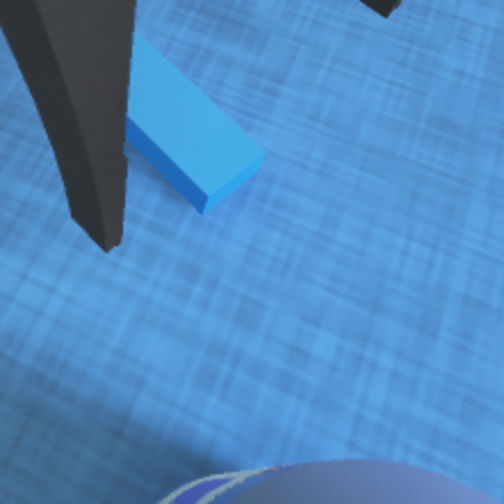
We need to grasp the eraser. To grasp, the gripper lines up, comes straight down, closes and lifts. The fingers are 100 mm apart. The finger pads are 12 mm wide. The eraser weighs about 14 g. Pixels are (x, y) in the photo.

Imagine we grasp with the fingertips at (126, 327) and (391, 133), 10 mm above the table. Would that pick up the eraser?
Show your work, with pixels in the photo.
Way in: clear.
Between the pads: nothing. They close 9 mm to the side of it.
Answer: No
